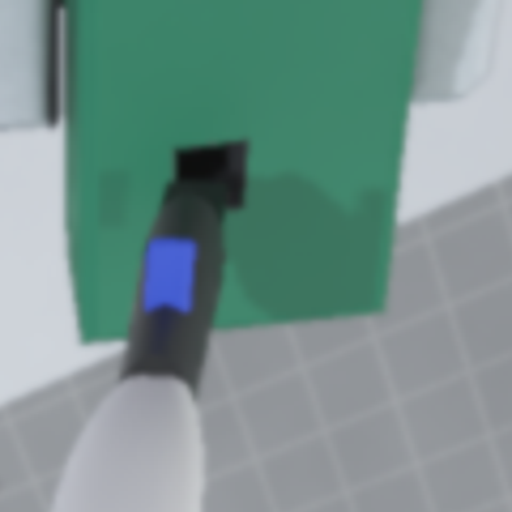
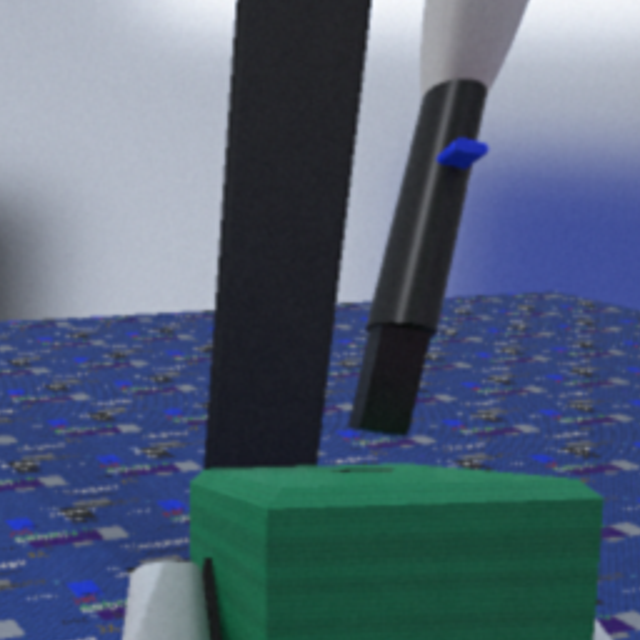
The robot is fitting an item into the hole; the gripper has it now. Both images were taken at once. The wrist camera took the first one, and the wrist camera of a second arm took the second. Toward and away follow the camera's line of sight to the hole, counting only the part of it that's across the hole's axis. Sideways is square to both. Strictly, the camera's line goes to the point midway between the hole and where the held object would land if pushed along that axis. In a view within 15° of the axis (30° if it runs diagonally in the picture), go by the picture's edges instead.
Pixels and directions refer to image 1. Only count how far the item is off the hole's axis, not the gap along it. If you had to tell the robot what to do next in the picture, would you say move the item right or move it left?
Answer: I'd say move it right.
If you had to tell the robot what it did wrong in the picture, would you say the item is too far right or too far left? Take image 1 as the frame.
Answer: I'd say it's too far left.
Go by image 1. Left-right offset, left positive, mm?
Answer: 1.3 mm
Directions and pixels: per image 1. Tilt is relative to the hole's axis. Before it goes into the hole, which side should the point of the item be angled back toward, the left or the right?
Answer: It should be angled back toward the left.
